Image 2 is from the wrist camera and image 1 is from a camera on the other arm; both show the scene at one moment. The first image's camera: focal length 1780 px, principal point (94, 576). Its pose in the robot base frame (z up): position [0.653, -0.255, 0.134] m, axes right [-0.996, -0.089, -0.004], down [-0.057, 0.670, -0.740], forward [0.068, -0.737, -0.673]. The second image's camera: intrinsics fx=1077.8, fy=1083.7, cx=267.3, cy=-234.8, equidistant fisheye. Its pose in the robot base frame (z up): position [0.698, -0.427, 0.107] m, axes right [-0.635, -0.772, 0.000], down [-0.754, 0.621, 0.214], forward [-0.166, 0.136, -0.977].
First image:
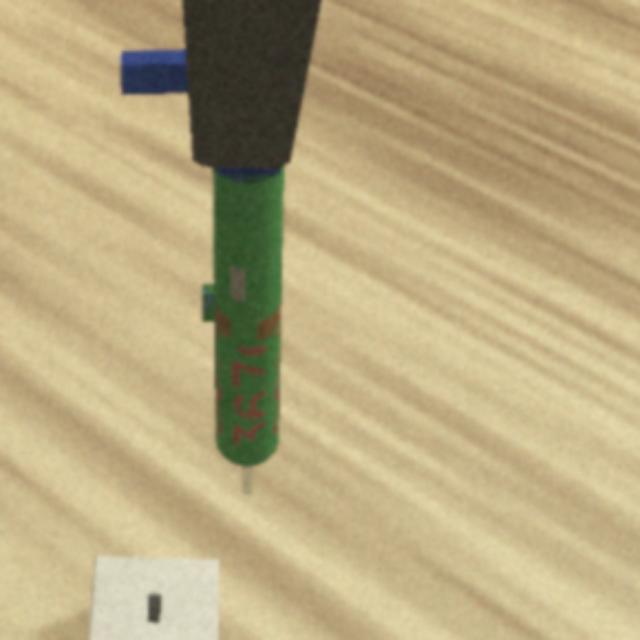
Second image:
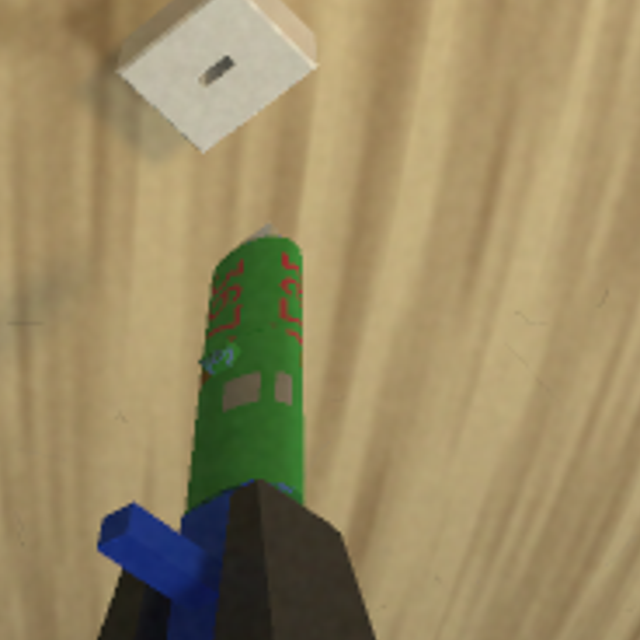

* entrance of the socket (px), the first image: (154, 607)
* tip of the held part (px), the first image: (247, 481)
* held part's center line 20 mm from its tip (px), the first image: (247, 302)
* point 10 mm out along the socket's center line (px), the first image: (156, 534)
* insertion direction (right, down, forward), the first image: [0.00, 0.74, 0.67]
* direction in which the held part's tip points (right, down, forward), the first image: [0.05, 0.75, 0.66]
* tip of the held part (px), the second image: (258, 236)
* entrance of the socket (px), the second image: (215, 71)
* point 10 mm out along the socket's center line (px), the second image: (211, 121)
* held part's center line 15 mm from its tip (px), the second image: (252, 340)
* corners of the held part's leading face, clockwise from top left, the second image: (237, 244), (270, 221), (278, 228), (245, 251)
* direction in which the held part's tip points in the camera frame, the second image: [0.02, -0.17, 0.99]
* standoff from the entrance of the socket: 18 mm
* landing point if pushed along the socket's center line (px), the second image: (259, 132)
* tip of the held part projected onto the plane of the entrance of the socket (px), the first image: (237, 621)
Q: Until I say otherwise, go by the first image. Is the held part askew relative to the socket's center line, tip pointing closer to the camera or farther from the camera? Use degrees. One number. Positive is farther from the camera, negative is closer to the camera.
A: -1
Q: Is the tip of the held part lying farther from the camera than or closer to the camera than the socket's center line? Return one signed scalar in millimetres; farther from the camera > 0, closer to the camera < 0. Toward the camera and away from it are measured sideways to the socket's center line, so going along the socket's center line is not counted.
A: -1
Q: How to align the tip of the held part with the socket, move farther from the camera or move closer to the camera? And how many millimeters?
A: 1 mm farther
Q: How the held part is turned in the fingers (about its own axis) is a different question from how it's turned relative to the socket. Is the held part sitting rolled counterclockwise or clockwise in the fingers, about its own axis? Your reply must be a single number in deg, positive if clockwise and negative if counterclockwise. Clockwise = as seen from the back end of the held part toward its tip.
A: 0
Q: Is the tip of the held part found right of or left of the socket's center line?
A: right
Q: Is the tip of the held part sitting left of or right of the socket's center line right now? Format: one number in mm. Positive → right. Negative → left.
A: +9
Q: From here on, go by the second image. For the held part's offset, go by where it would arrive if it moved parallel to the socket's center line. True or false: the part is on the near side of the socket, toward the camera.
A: False
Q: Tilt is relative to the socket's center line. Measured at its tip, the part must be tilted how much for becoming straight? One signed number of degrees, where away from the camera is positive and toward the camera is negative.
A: -3°
